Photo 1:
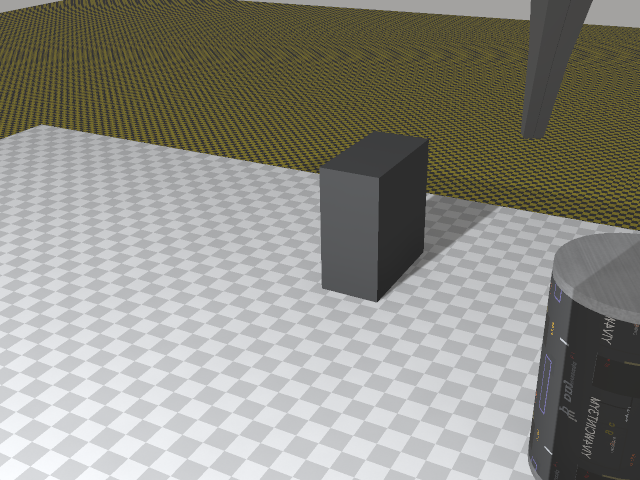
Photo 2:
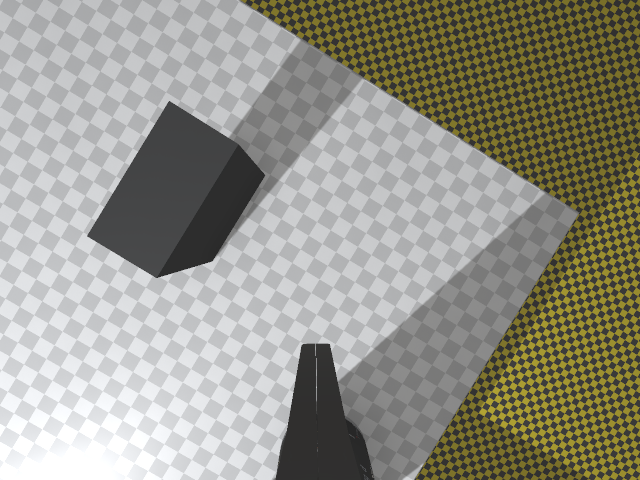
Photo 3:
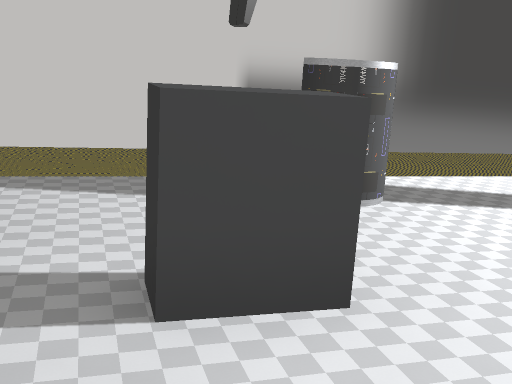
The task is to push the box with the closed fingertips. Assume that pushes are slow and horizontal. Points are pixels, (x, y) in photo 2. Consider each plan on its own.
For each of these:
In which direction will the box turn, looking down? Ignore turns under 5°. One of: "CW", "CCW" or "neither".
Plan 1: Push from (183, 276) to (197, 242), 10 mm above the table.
neither
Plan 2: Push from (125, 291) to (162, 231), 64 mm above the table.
neither
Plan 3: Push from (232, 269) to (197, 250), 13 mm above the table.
CW
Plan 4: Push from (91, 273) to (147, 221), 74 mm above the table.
neither
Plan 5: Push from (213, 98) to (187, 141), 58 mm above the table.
CCW
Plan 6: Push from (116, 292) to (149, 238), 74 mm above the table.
neither
